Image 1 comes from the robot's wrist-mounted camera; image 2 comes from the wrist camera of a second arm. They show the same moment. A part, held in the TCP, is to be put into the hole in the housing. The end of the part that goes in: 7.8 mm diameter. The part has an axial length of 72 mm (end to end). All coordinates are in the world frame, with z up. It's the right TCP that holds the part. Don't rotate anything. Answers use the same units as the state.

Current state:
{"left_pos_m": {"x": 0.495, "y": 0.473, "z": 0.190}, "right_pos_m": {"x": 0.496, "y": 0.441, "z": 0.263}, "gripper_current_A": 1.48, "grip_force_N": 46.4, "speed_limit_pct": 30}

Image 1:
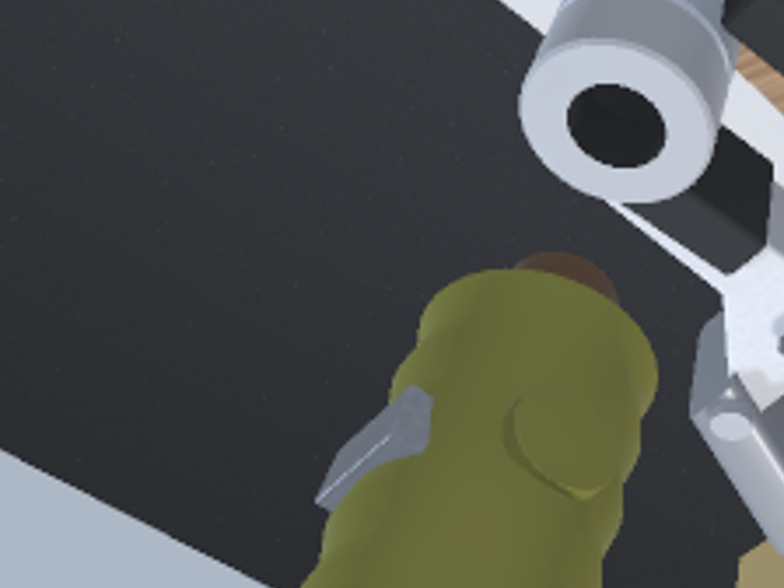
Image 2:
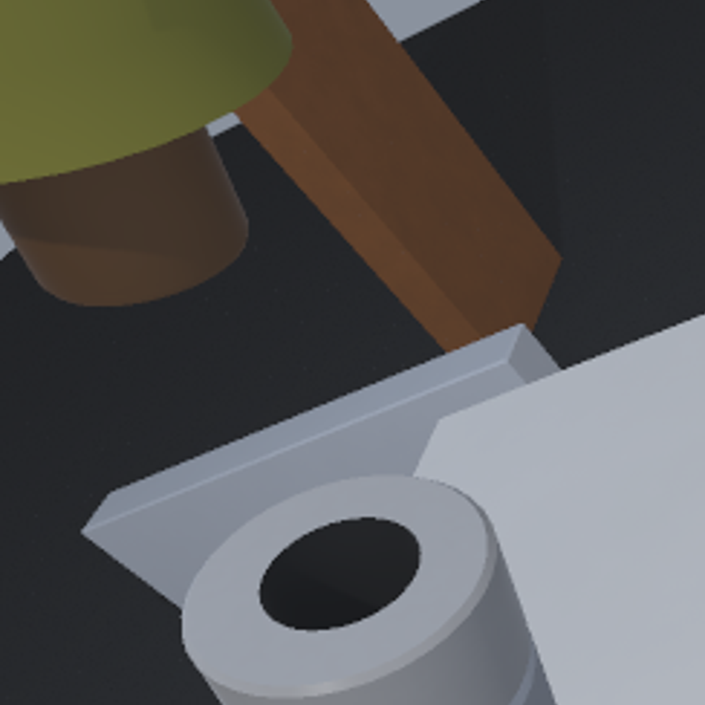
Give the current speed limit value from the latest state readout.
30%
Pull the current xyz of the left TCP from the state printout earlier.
{"x": 0.495, "y": 0.473, "z": 0.190}
